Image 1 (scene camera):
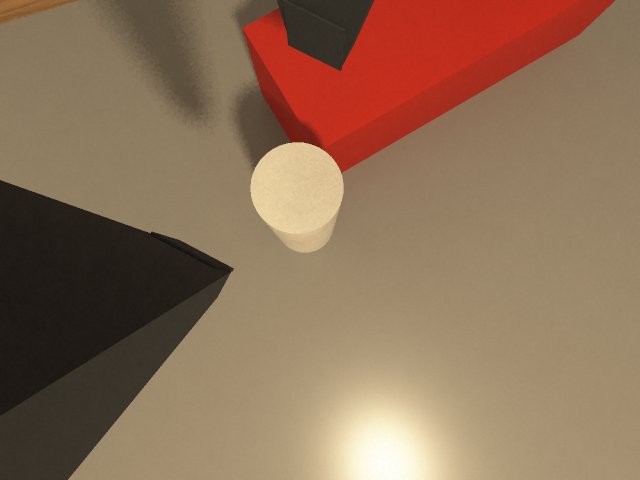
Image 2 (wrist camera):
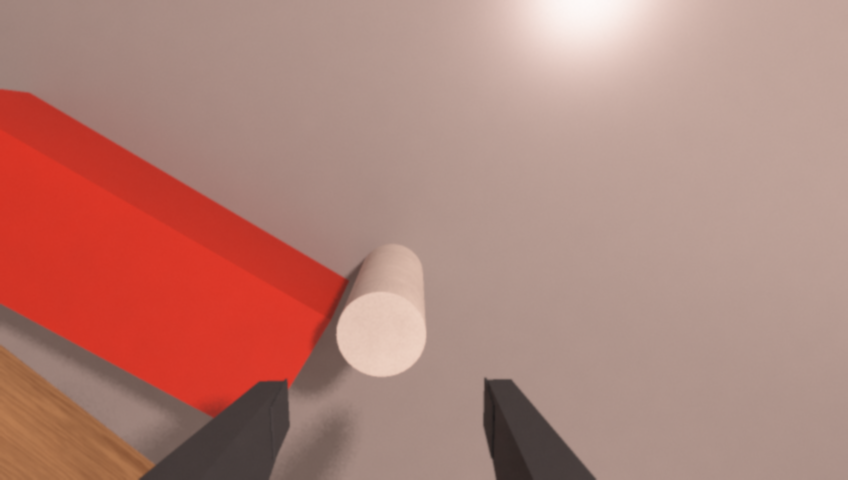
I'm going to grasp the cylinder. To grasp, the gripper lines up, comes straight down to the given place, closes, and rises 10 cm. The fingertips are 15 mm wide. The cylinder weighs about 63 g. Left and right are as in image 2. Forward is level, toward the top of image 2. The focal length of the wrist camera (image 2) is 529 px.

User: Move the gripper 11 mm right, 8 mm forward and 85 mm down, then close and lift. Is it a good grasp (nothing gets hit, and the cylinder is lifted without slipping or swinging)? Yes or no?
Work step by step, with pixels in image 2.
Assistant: Open fingertips: (357, 291) and (484, 291)
Their height above the table: 42 mm
Way in: a finger hits the cylinder at (344, 347).
Answer: No

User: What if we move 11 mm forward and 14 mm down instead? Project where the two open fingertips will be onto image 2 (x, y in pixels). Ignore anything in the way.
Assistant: (296, 347) and (477, 346)

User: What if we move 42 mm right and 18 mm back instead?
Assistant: (433, 456) and (622, 455)

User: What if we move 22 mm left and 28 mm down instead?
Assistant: (242, 362) and (407, 361)

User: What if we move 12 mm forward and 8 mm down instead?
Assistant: (293, 352) and (480, 351)

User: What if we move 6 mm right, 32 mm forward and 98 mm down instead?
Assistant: (348, 233) and (470, 233)

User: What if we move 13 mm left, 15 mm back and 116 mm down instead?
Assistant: (318, 319) and (428, 318)

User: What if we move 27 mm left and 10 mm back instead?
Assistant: (197, 433) and (390, 432)
